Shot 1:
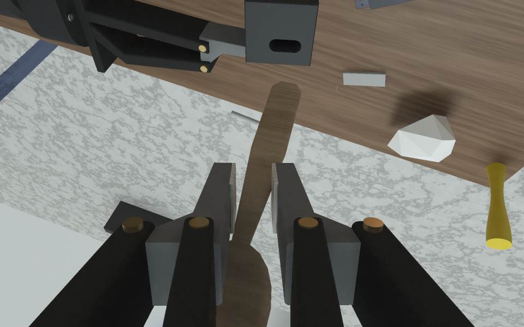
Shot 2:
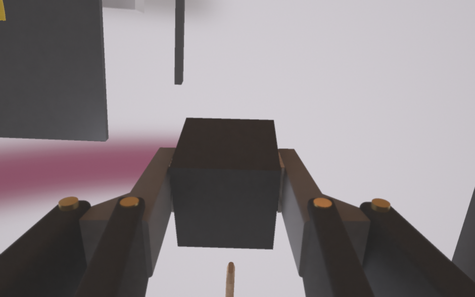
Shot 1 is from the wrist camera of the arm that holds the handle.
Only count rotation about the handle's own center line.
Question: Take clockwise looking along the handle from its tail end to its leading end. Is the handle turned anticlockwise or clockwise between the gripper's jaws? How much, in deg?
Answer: 0 deg

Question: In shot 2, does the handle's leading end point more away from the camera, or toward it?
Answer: Toward
